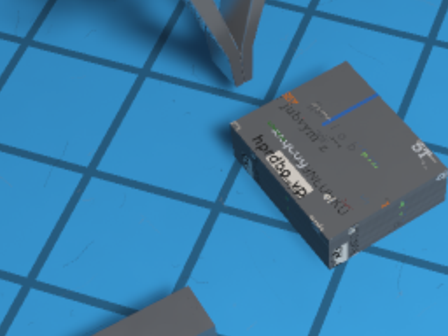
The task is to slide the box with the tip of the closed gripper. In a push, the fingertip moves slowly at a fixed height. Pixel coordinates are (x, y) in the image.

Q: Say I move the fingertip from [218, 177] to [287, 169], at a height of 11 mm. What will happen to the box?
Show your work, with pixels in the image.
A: In the image, it goes mostly right.
The center of mass is at [338, 162].
The push's line passes through the center of mass.
Pushing right, through the center of mass, slides it with almost no turn.
Answer: It slides along with almost no turn.
